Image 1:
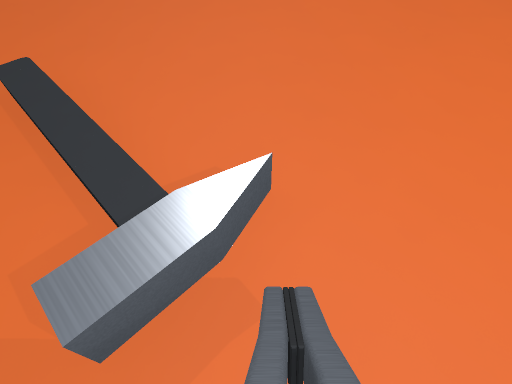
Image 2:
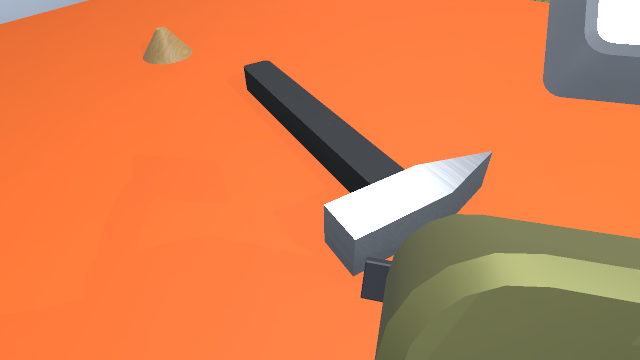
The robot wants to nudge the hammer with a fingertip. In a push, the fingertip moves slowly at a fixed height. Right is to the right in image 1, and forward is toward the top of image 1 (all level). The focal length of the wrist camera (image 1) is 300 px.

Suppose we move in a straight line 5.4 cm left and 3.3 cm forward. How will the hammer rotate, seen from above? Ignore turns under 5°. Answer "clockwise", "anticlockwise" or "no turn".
no turn
